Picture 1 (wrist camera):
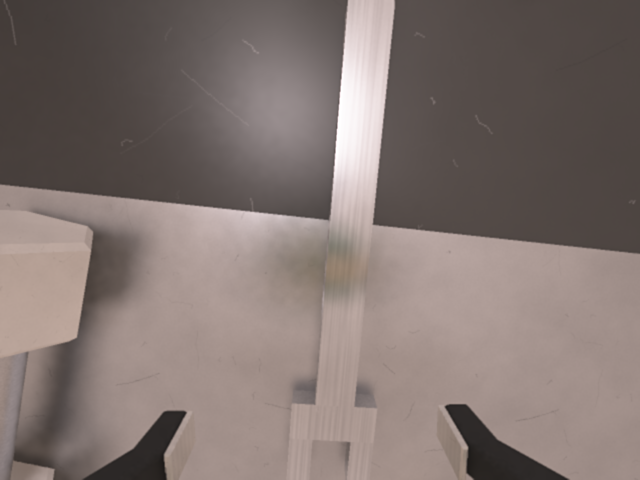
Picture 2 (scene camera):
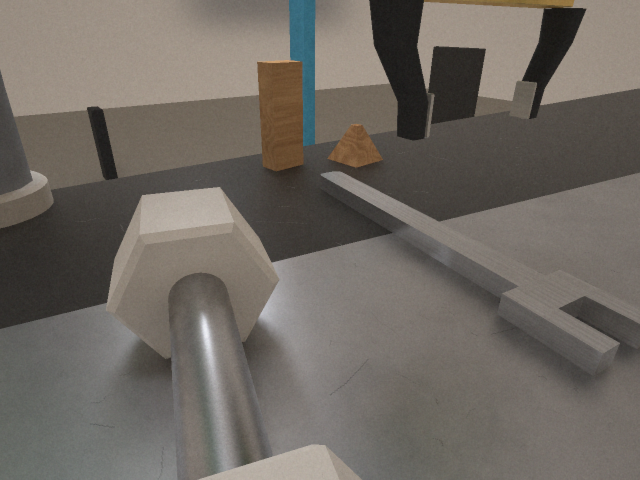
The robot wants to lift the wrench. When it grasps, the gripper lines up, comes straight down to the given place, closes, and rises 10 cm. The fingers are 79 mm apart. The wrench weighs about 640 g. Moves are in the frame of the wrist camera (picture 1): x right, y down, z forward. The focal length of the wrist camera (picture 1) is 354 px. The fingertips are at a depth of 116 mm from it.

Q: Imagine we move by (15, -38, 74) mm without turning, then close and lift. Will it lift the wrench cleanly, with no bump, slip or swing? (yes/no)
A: yes
